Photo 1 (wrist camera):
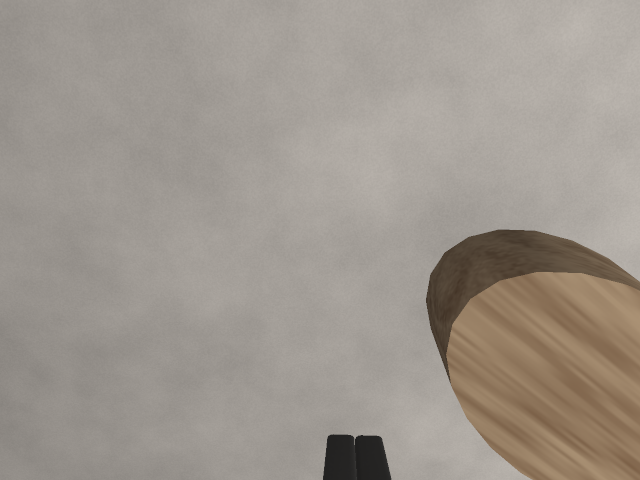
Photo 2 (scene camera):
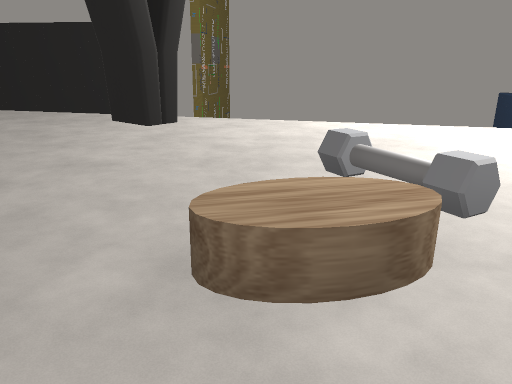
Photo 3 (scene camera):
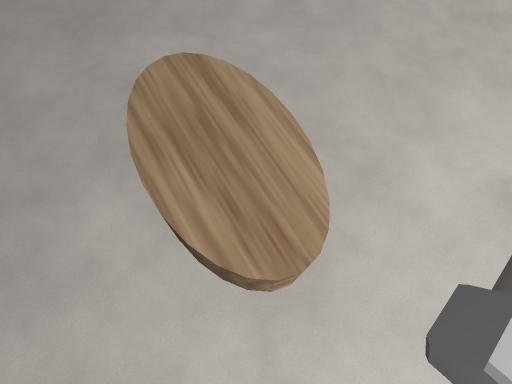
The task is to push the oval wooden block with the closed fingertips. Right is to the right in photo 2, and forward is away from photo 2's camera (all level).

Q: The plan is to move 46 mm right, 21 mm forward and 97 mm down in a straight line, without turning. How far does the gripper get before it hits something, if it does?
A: About 74 mm
